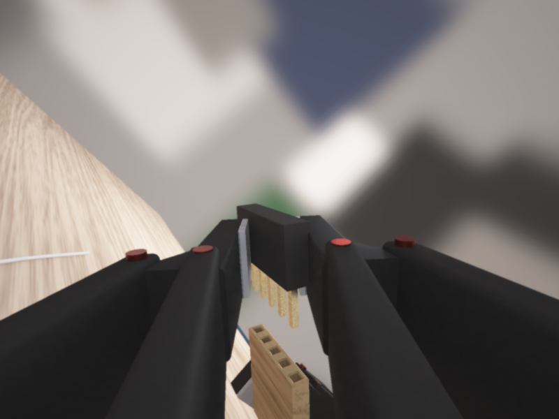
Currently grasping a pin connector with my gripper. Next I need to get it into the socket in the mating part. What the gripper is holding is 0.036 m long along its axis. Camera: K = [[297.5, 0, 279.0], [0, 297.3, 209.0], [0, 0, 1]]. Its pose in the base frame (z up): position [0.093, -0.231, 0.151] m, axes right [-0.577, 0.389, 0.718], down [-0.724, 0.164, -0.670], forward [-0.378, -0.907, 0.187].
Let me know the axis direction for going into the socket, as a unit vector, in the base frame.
[-0.81, 0.00, -0.59]
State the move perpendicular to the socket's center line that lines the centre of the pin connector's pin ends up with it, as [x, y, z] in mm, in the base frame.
[0.2, 0.2, -0.2]
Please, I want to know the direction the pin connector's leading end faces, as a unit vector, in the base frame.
[-0.81, 0.01, -0.59]
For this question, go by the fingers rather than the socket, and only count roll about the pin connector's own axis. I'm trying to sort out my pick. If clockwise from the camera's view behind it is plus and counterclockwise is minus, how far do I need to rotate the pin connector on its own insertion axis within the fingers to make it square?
25°
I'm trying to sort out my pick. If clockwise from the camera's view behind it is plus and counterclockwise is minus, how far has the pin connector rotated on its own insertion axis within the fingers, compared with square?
-25°
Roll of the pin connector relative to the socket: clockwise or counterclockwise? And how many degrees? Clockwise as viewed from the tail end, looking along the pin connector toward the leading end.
0°
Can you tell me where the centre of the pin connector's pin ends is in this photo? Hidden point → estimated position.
(272, 305)
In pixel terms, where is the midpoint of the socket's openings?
(274, 350)
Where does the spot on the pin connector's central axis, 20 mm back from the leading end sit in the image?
(270, 255)
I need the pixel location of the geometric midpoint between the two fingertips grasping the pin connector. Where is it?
(272, 247)
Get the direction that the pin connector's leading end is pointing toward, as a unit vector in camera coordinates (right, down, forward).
[0.05, 0.98, 0.19]
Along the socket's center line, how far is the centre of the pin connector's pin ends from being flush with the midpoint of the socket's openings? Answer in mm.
18.9 mm
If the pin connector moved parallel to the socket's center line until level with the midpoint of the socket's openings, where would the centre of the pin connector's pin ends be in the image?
(275, 349)
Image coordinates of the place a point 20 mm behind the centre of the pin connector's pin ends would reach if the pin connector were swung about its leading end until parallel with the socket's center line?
(270, 255)
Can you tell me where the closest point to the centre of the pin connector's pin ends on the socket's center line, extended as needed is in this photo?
(272, 305)
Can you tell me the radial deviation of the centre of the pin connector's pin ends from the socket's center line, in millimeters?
0.3
